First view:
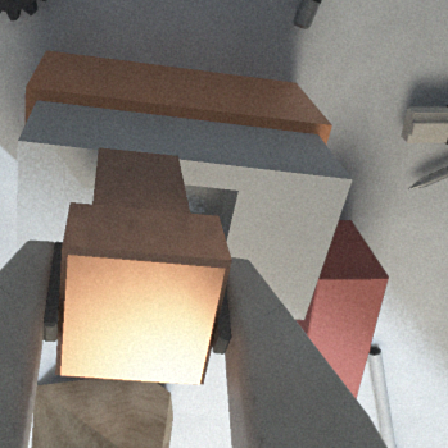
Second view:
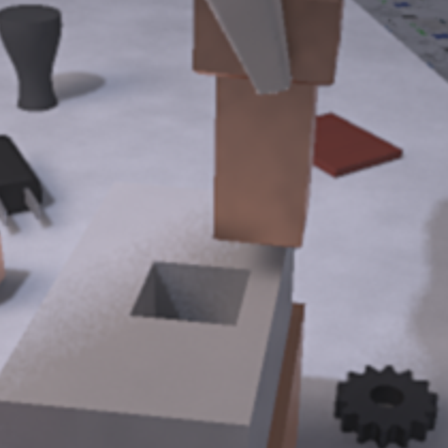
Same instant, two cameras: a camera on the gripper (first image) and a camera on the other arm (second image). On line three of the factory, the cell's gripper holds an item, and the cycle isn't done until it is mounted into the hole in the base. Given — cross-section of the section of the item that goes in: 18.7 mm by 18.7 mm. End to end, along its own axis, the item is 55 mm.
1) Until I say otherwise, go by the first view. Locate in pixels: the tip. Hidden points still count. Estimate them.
(134, 186)
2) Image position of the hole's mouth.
(191, 222)
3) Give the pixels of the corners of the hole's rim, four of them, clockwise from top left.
(157, 181), (238, 190), (222, 259), (146, 251)
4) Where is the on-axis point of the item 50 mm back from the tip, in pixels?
(138, 308)
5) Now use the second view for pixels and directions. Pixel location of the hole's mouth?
(192, 291)
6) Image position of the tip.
(262, 224)
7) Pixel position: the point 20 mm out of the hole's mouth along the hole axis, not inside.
(191, 206)
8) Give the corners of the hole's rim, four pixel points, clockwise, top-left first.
(153, 260), (251, 269), (236, 326), (128, 316)
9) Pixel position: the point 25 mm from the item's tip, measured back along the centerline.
(267, 117)
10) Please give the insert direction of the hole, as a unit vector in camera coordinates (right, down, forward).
[-0.05, 0.86, 0.51]
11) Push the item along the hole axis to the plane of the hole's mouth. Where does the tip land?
(261, 256)
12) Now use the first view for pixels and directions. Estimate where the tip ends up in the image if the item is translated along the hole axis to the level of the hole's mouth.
(134, 173)
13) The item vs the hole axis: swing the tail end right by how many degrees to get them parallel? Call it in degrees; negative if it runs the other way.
-1
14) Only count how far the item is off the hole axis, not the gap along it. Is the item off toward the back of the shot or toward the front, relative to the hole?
Toward the front
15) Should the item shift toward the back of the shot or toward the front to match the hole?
Toward the back
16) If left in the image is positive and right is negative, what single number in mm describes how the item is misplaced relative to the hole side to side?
+13.6 mm
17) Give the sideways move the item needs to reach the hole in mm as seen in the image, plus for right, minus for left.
+13.6 mm
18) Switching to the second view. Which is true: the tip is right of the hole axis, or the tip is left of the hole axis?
right
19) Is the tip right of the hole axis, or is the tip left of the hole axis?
right
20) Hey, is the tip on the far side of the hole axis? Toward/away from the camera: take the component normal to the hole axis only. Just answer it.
yes
